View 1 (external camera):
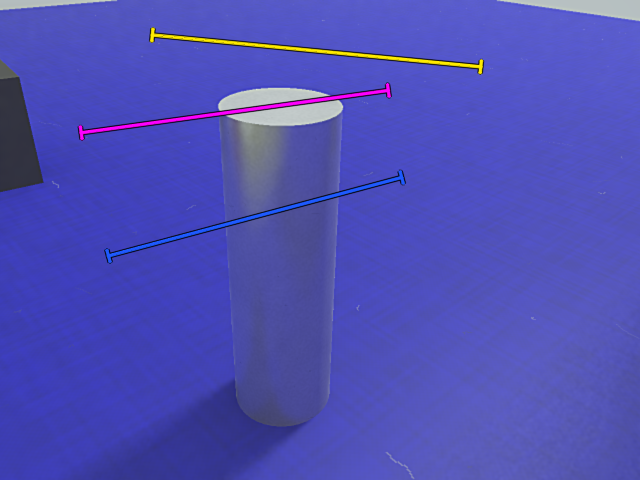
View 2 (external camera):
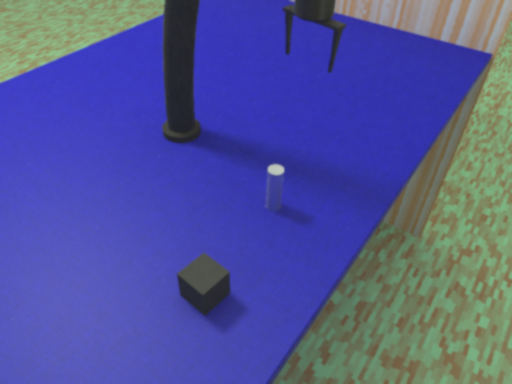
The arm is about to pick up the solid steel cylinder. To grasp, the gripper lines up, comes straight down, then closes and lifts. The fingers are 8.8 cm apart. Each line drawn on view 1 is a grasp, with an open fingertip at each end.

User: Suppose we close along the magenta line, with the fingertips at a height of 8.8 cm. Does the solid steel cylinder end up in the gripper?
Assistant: No.
